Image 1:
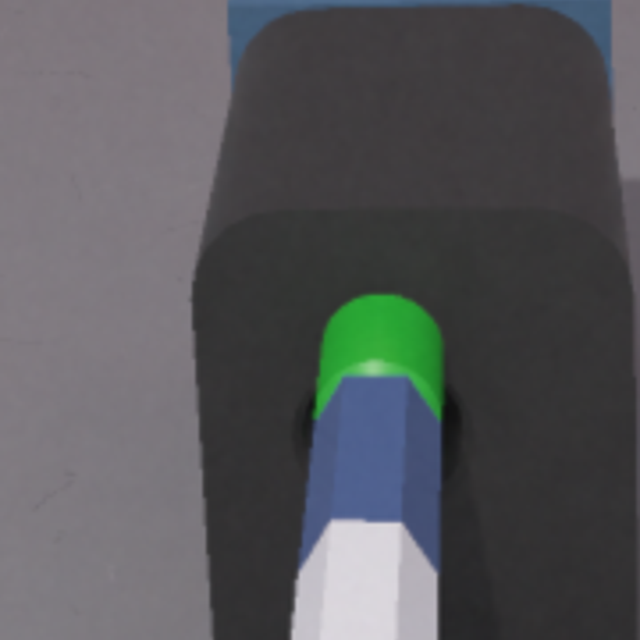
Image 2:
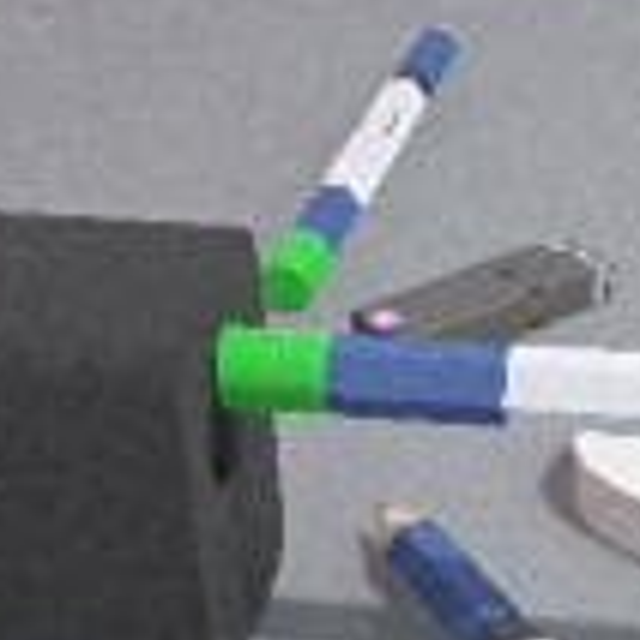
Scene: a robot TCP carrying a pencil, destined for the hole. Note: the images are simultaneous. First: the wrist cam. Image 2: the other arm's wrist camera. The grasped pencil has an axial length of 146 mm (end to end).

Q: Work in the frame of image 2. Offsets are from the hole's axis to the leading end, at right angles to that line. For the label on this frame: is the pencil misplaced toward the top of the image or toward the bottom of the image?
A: Top
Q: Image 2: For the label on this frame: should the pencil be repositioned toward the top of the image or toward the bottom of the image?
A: Bottom
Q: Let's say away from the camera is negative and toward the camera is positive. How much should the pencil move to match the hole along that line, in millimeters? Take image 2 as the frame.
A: -4 mm
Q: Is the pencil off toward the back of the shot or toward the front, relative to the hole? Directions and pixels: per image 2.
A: Toward the front
